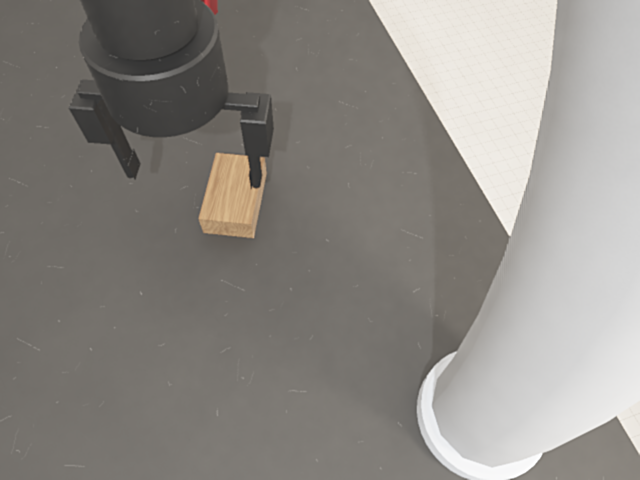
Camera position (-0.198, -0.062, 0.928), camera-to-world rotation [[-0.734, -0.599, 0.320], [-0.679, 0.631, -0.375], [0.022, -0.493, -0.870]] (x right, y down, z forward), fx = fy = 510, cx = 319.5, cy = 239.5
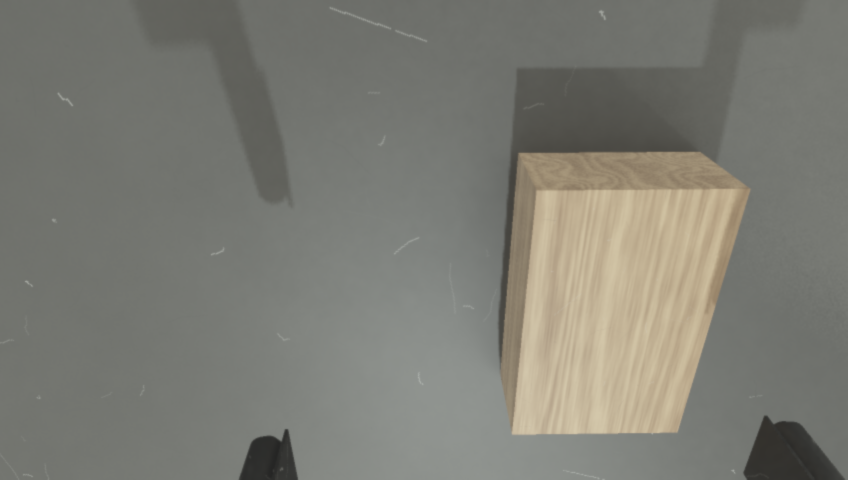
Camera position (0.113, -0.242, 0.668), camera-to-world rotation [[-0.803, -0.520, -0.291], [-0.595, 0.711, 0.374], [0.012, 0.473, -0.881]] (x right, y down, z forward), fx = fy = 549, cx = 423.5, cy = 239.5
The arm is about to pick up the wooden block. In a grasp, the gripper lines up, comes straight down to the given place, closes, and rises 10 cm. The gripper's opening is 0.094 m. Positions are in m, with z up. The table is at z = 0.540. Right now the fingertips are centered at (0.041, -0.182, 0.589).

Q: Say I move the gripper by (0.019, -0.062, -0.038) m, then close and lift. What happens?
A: The fingers miss it, and close on air.

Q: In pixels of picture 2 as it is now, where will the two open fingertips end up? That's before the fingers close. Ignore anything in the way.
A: (398, 109) and (839, 96)
